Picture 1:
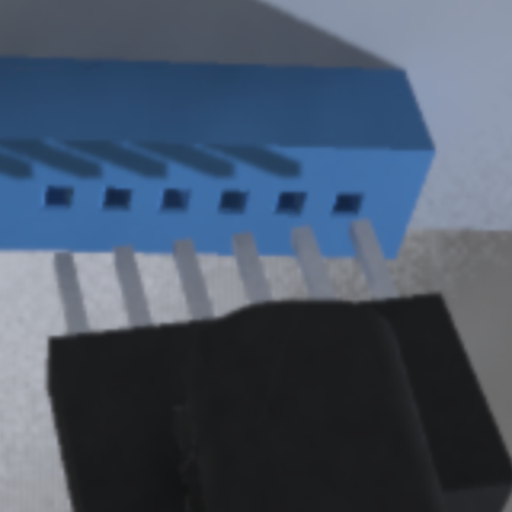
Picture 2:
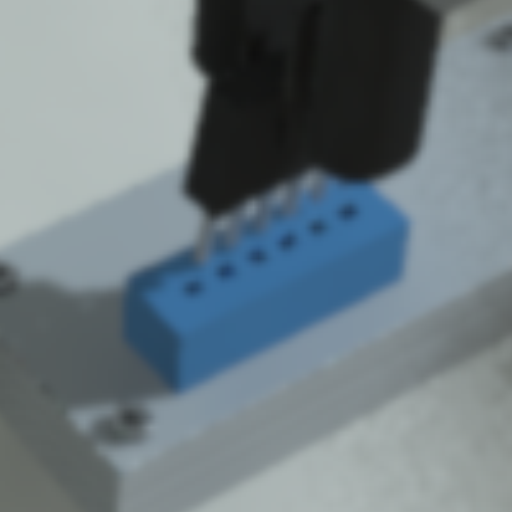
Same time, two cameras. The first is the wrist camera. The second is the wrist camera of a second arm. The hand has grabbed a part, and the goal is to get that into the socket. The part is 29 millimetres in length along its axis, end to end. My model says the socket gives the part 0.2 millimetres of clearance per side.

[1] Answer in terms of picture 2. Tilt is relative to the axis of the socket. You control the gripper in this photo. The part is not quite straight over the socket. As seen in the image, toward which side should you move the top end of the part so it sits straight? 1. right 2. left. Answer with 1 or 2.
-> 2
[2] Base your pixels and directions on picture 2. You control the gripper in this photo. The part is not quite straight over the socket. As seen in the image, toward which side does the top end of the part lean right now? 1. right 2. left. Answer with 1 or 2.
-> 1
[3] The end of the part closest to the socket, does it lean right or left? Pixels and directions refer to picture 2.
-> It leans left.
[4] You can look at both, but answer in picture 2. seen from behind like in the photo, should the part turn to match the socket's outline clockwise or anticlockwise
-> clockwise
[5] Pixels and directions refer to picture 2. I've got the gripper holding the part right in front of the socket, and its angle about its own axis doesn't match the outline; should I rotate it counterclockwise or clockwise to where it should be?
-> Rotate it 5.5° clockwise.
